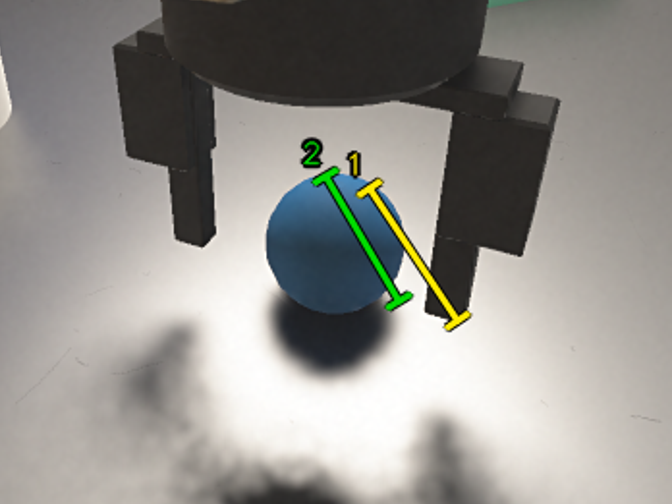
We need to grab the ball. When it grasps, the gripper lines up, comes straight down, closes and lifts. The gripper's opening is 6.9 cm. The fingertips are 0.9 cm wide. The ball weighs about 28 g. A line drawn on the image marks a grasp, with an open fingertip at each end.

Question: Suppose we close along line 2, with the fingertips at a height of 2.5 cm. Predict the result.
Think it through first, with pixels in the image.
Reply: Open fingertips: (325, 176) and (398, 301)
Way in: clear.
The fingers overlap it by 1.9 cm from their tips.
Width at the pads: 4.1 cm
Once gripped, the pads press on it about 20° from head-on.
Weight: about 28 g
Center of mass: (334, 243), 0.8 cm horizontally from the middle of where it's gripped
The pads can hold that.
Answer: It's held firmly, and lifts cleanly.
